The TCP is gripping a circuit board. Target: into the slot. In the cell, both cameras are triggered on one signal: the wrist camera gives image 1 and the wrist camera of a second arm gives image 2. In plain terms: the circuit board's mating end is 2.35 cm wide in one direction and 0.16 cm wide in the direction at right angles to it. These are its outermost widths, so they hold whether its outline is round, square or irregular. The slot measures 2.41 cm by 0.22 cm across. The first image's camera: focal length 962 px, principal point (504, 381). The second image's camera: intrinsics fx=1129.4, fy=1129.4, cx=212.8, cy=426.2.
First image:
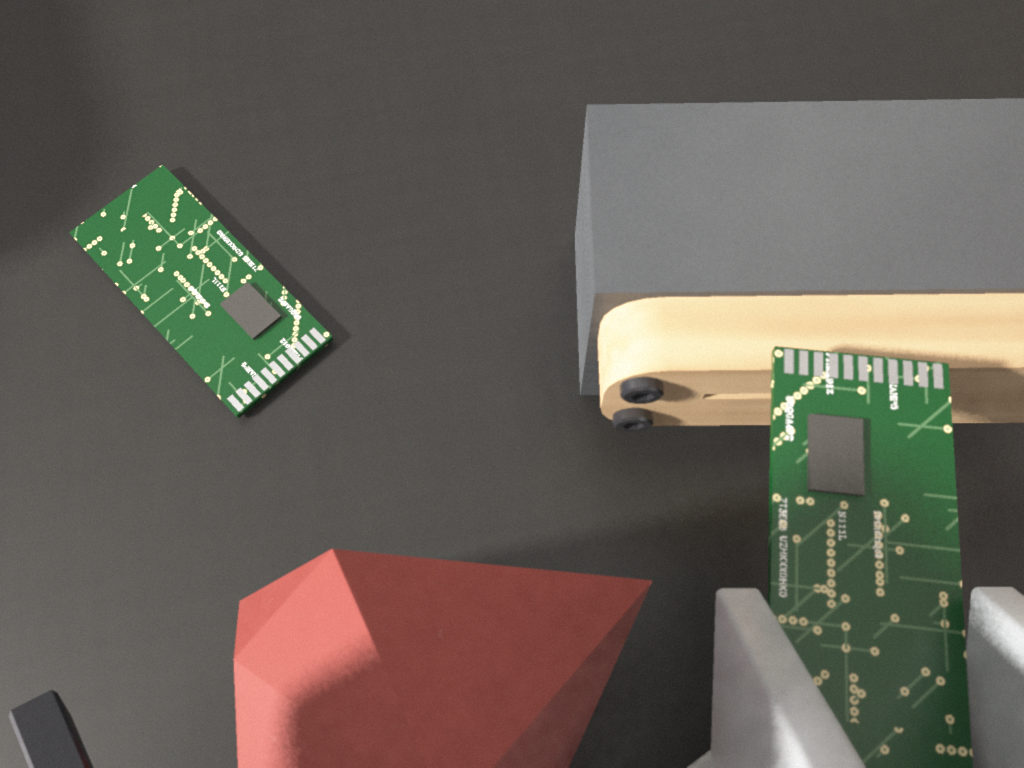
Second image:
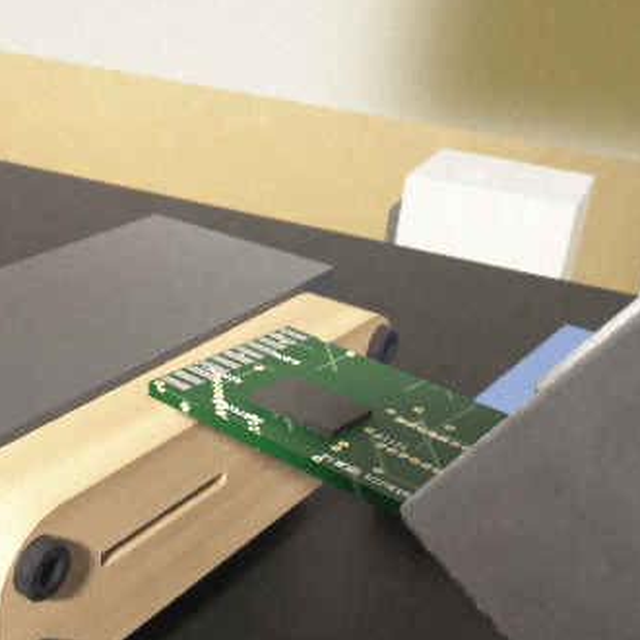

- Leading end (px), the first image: (859, 356)
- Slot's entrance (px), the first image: (780, 395)
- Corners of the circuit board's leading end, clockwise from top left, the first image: (774, 345), (948, 362), (943, 367), (771, 350)
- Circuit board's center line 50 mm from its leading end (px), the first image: (867, 740)
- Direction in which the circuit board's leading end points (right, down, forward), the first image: [0.12, -0.92, 0.38]
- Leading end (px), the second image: (220, 357)
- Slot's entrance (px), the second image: (167, 516)
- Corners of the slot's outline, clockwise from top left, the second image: (101, 553), (226, 469), (225, 484), (100, 570)
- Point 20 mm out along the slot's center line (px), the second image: (316, 583)
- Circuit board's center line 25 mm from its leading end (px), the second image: (410, 441)
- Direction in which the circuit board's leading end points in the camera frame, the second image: [-0.75, -0.36, 0.56]
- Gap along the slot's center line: 2 mm
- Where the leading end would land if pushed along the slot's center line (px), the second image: (209, 353)
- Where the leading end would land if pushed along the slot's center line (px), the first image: (857, 345)
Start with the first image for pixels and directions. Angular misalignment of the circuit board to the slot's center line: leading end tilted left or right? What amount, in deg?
Right, 7 deg
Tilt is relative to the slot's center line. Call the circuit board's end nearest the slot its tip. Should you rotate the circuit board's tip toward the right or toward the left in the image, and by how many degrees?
Toward the left, 7°
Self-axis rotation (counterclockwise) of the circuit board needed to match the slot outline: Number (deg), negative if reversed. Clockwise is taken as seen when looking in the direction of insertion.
0
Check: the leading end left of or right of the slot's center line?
Right
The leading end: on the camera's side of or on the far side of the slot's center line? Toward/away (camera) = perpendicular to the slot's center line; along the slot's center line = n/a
Camera's side
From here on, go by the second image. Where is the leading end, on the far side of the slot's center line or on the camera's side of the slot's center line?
Camera's side
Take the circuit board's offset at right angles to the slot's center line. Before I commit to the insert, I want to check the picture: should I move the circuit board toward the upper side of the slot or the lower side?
Move it toward the lower side in the picture.
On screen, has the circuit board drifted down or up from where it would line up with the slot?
Up
